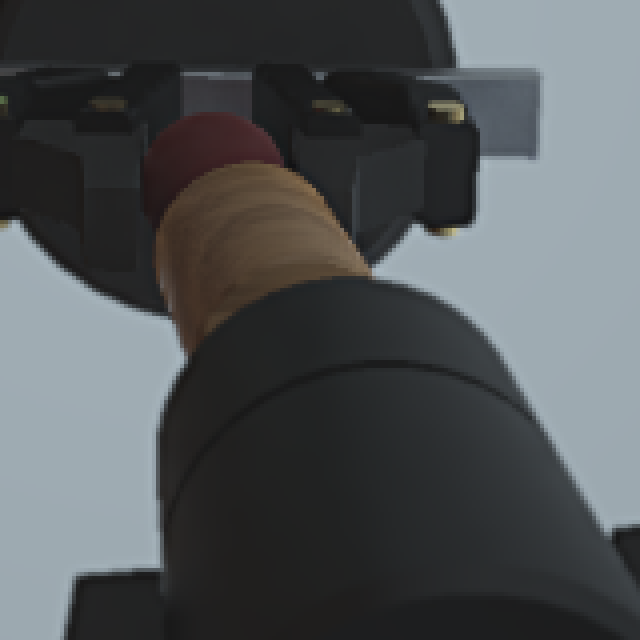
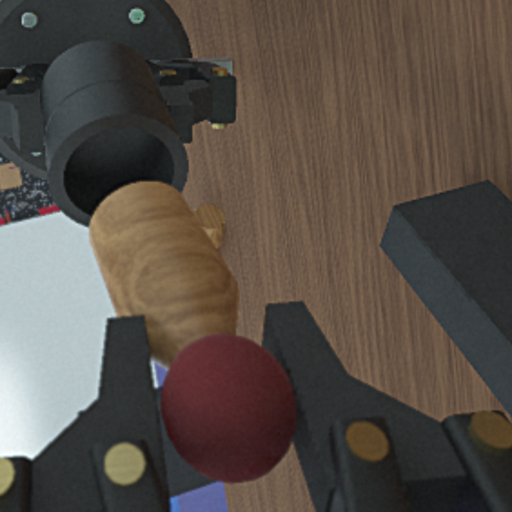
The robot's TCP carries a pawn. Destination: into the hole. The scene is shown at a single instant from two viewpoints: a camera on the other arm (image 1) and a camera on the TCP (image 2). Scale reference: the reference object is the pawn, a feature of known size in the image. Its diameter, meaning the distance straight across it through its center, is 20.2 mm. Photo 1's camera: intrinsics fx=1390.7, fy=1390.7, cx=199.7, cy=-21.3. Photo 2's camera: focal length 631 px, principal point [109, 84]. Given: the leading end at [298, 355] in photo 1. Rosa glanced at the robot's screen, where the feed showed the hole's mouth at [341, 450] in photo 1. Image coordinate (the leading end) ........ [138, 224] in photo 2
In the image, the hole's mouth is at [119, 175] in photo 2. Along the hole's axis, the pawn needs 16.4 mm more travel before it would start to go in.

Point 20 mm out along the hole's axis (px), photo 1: [307, 338]
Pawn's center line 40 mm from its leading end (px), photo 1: [214, 188]
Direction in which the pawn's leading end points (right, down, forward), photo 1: [0.19, 0.25, -0.95]
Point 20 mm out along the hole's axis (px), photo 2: [135, 238]
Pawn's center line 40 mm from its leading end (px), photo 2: [225, 400]
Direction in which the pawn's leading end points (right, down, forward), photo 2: [-0.25, -0.41, 0.88]
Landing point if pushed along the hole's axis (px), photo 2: [125, 174]
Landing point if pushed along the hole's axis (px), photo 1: [324, 449]
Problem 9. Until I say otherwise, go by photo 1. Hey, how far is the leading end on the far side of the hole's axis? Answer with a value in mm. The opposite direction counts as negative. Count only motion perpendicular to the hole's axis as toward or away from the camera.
-1
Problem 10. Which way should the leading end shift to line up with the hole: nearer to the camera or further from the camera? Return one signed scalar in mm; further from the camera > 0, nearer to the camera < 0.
1
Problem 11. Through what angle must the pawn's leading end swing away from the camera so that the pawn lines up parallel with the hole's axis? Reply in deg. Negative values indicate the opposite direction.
-4.6
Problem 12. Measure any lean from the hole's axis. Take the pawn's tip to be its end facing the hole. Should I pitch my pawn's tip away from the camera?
No.
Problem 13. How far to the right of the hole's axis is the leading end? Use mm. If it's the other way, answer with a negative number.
-1
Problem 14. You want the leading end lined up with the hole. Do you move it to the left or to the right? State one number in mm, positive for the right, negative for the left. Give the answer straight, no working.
1
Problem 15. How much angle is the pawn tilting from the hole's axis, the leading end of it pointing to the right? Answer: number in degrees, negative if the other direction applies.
6.0
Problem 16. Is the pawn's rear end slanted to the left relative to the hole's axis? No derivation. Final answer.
Yes
